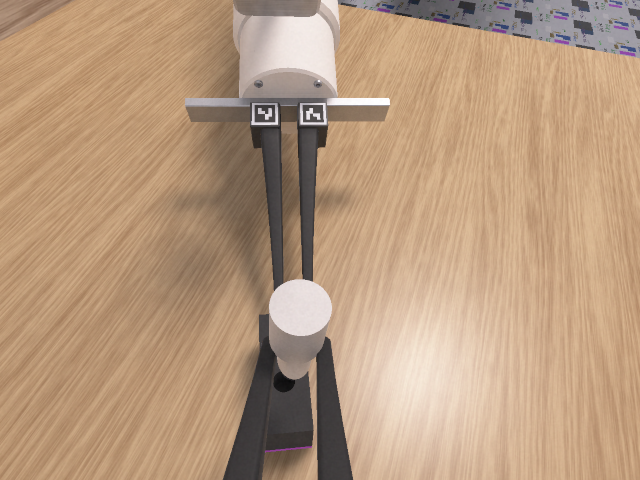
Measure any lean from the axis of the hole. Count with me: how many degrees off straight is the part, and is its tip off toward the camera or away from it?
4 degrees, away from the camera.
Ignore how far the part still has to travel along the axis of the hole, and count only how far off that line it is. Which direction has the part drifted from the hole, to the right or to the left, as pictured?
It has drifted to the right.
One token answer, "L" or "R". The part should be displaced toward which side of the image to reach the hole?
L
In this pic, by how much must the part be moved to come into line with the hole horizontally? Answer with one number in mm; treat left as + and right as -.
+3.6 mm
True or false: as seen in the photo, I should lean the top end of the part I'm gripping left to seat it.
True
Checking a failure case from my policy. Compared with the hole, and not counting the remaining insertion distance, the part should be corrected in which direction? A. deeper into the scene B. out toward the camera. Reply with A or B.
A
